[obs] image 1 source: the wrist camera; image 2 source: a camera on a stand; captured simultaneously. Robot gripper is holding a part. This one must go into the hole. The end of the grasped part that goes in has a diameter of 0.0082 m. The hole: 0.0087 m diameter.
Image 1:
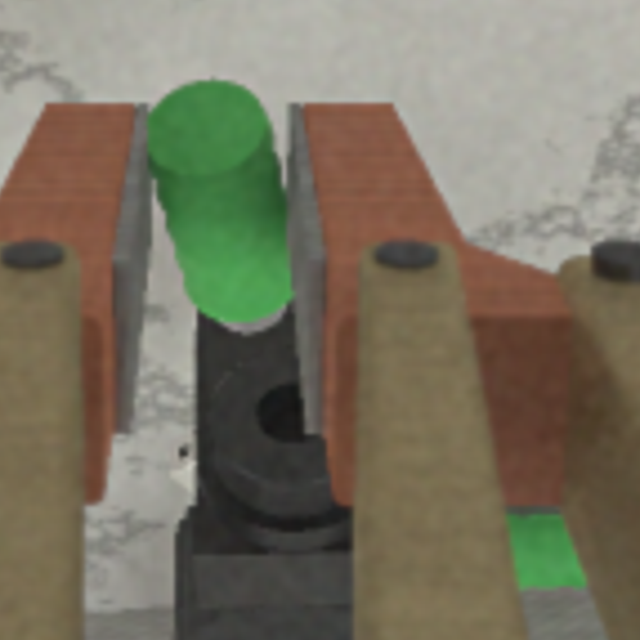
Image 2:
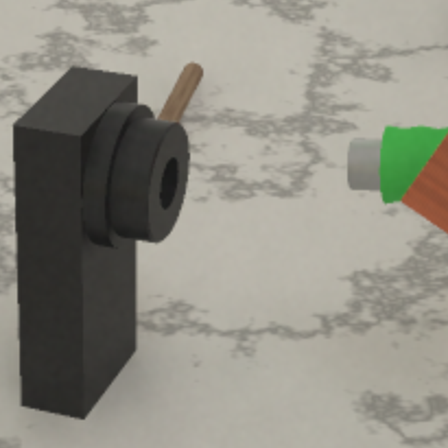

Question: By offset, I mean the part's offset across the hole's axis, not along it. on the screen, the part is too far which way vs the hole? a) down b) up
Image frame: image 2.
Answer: b

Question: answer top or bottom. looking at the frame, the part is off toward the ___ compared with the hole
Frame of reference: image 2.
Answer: top

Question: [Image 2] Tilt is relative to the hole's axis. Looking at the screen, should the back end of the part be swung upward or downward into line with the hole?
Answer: downward

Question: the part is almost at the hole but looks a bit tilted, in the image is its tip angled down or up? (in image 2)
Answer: its tip is angled down.
